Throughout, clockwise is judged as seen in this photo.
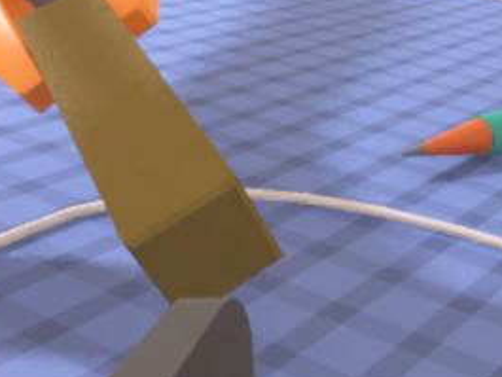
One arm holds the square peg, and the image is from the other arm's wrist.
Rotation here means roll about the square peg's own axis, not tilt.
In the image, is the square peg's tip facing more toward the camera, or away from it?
Toward

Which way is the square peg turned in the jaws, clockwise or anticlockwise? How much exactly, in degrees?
10 deg clockwise
